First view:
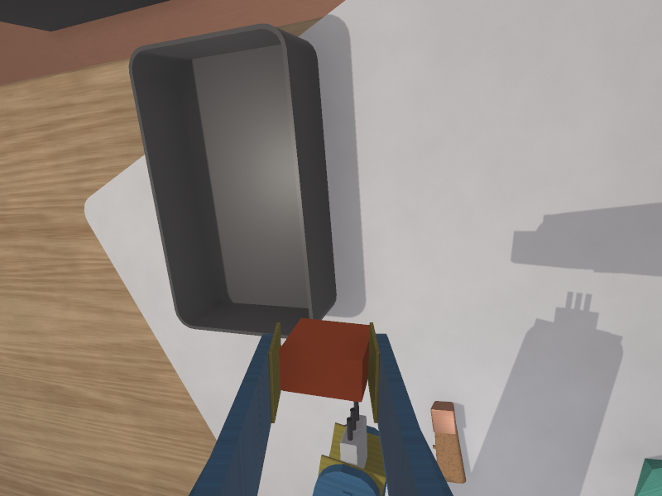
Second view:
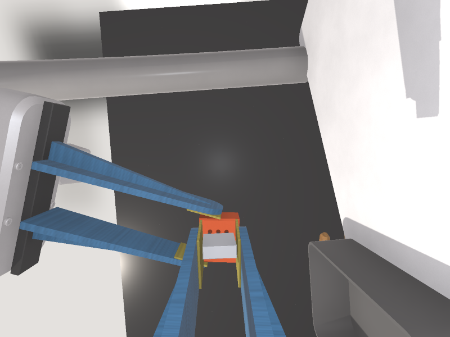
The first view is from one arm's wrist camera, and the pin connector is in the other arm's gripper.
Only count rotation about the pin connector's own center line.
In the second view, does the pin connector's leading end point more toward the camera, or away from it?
away
